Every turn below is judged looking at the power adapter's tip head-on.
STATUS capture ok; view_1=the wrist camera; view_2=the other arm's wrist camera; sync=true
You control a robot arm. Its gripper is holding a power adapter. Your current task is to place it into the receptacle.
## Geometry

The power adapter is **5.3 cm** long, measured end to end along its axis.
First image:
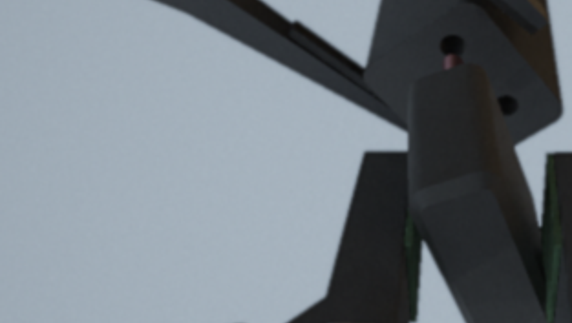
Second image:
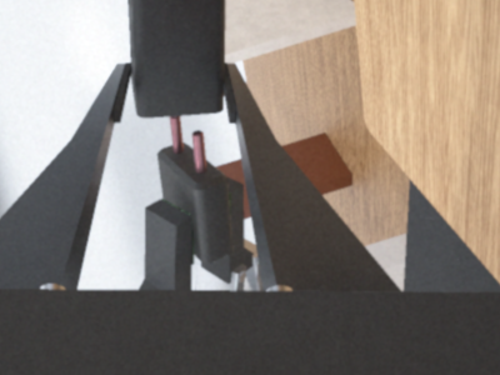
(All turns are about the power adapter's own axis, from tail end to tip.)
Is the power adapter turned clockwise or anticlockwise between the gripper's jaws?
clockwise
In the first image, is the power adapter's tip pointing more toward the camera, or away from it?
away
